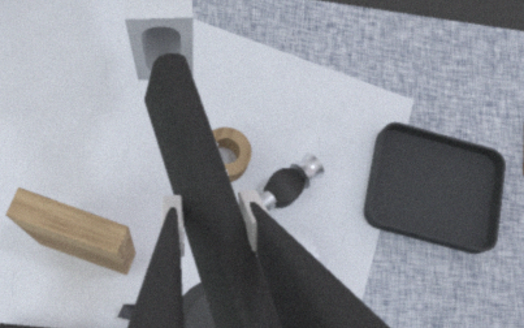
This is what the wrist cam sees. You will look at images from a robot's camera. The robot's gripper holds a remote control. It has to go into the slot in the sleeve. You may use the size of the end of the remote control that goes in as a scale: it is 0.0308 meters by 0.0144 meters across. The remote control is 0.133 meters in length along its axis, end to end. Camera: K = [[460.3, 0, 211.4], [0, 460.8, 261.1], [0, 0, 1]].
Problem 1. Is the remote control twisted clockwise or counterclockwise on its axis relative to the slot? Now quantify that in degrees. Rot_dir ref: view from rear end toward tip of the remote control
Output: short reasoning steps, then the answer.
Across its tip, its midline runs from (149,80) to (178,80)
Matched to the slot, that would run from (149,83) to (178,76)
So it's rolled about 18° clockwise
Final answer: clockwise, 18 deg
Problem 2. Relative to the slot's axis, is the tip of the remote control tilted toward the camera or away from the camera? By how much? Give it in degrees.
away, 10 deg
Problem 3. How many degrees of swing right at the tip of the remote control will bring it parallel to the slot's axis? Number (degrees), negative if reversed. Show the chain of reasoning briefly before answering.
Tip at (164,80)
50 mm back along its center line: (198,182)
If it were straight, that would be at (169,195)
The difference has a component of 28.9 px right
At about 2.53 px/mm, that's 28.9 / 2.53 = 11.4 mm
Its rear end leans asin(11.4 / 50) = 13° that way, so its tip points left
Final answer: 13
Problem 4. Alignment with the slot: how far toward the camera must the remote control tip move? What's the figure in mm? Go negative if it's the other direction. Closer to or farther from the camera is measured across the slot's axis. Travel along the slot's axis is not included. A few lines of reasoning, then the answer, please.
Tip at (164,80), slot at (162,52)
Gap along the axis ≈ 11.5 mm
Pushed straight in, it lands at (163,55)
Its miss has a component of 3.0 px away from the camera
Scale that way ≈ 1.43 px/mm
Offset = 3.0 / 1.43 = 2.1 mm
Final answer: 2.1
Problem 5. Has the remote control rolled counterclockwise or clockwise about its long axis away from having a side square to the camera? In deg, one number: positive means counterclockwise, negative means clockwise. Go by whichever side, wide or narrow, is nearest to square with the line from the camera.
-26
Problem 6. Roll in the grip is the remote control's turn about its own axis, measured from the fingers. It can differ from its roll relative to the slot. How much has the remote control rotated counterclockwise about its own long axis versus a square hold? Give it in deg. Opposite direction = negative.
-17
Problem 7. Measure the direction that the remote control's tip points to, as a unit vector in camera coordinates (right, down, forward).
[-0.30, -0.91, 0.29]
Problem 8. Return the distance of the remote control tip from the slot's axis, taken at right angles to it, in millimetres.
2.1 mm
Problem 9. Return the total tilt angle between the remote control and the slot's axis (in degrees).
17 deg
